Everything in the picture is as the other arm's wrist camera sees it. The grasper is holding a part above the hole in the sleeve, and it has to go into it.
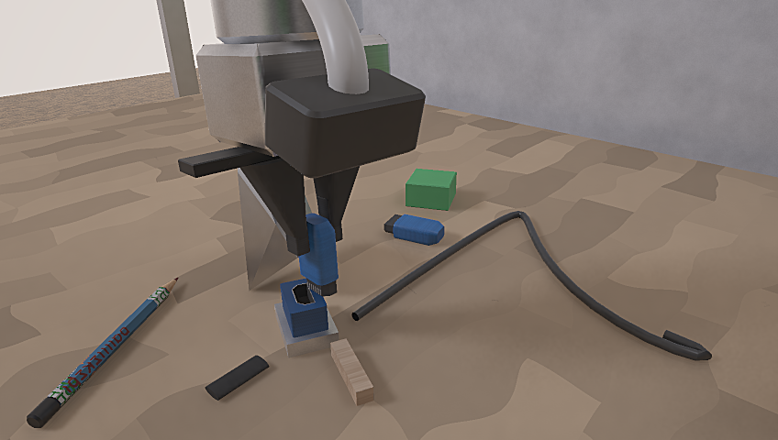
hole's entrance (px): (302, 294)
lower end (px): (320, 289)
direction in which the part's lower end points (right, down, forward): [0.03, 0.92, 0.40]
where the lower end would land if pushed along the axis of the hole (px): (320, 291)
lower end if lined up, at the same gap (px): (302, 291)

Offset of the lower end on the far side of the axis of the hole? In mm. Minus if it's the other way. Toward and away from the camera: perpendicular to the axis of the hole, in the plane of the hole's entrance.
0.6

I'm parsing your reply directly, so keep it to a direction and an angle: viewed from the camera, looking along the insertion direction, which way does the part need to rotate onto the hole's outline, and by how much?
clockwise 22°

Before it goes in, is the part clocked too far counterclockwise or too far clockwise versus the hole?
counterclockwise

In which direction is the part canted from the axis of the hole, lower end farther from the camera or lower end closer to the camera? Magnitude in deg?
2° closer
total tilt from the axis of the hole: 2°
